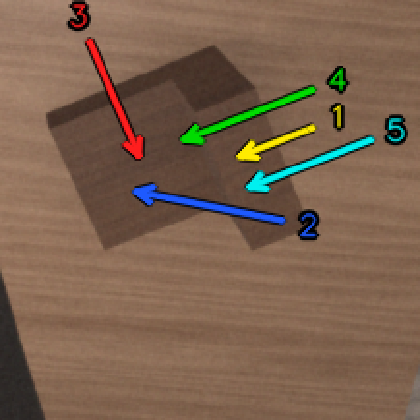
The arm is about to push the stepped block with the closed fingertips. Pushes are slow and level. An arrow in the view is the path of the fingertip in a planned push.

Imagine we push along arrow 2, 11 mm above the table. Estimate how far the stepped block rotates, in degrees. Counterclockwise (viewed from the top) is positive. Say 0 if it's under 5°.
-28
